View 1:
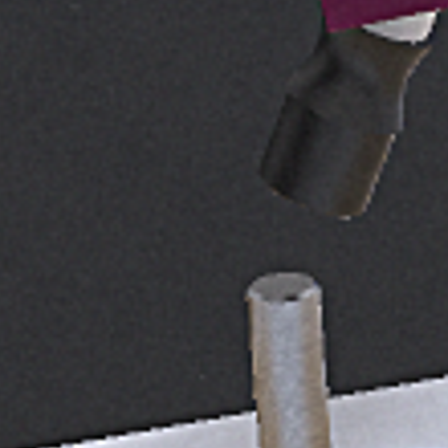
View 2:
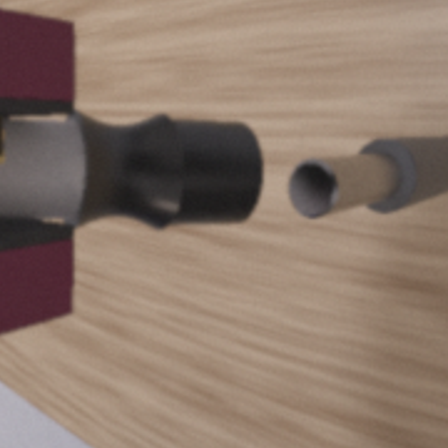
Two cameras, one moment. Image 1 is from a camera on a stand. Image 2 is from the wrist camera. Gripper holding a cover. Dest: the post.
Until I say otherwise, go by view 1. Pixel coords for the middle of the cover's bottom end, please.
x=311, y=189
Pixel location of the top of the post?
x=282, y=284
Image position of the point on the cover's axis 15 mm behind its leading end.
x=348, y=97
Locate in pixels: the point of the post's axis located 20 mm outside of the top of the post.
x=272, y=154
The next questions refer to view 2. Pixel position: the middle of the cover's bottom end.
x=237, y=172
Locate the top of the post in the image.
x=310, y=188
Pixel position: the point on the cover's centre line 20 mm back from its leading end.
x=121, y=171
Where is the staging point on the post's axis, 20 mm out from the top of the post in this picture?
x=248, y=198
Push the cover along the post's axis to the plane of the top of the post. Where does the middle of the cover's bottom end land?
x=285, y=168
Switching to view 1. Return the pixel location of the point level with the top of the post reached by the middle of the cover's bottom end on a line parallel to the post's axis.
x=319, y=291
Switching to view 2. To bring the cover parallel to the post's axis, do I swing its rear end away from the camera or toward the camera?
toward
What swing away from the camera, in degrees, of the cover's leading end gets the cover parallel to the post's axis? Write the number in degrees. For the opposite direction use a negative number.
24
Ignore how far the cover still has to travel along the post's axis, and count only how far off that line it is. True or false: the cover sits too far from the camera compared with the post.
True
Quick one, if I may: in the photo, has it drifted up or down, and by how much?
Up, 4.2 mm
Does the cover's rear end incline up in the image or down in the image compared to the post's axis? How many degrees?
6° up
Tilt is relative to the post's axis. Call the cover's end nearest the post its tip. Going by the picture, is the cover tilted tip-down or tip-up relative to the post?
tip-down
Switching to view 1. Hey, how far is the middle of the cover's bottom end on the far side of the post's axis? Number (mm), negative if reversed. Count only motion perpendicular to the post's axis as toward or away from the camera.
-3.5
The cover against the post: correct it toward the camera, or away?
away
